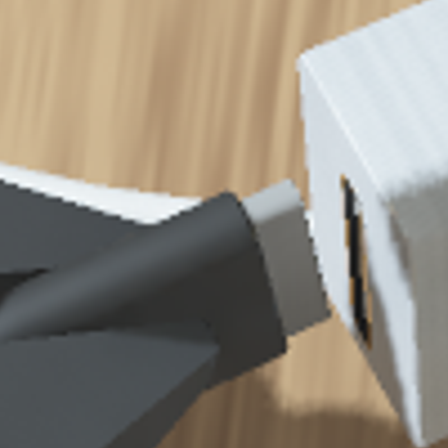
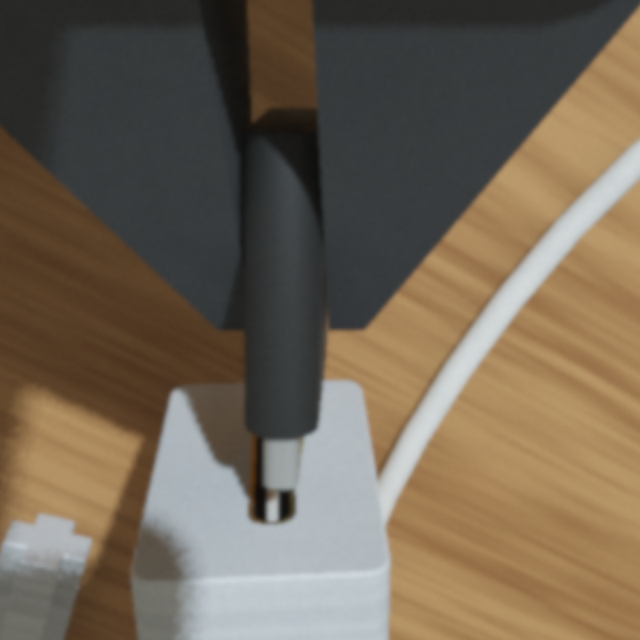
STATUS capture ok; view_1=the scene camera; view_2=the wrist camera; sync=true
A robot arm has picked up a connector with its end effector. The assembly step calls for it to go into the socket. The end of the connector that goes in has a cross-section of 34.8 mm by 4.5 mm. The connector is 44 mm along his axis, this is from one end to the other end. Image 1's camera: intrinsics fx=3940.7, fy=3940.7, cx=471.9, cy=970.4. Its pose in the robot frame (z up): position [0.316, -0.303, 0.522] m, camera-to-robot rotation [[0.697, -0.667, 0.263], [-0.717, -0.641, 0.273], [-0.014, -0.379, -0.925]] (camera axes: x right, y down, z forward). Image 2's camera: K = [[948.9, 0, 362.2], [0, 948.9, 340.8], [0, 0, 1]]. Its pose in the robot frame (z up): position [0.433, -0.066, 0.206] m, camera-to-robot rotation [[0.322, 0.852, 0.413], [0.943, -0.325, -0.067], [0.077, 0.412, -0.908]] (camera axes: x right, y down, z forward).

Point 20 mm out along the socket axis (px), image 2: [268, 329]
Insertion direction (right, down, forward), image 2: [-0.01, 0.91, 0.41]
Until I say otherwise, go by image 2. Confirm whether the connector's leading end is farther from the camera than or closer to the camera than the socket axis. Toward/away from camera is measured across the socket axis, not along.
Closer
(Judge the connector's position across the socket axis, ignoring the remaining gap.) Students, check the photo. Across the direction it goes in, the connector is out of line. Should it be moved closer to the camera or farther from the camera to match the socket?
Farther
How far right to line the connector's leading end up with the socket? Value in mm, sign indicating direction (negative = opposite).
-2.5
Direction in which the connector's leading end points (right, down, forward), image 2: [-0.03, 0.95, 0.32]
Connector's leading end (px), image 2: [289, 434]
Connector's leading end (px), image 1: [312, 249]
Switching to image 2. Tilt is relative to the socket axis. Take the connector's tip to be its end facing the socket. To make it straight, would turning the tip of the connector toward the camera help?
No
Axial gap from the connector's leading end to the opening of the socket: 5.0 mm
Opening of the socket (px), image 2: [272, 452]
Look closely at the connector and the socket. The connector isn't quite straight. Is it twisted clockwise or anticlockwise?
clockwise
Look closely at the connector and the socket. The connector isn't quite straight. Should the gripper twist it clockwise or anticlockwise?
anticlockwise
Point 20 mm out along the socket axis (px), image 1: [217, 324]
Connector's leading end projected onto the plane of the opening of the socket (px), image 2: [290, 464]
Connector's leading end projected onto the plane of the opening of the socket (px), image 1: [347, 234]
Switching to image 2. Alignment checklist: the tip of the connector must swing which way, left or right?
right
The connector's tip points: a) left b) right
a
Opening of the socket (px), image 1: [357, 264]
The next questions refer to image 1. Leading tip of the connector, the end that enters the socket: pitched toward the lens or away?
Toward the lens
